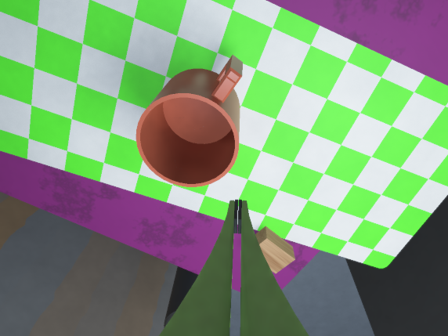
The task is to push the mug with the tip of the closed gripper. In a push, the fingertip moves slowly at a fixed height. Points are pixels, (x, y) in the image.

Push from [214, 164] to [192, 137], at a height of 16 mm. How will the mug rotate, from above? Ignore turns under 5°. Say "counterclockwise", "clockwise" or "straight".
clockwise
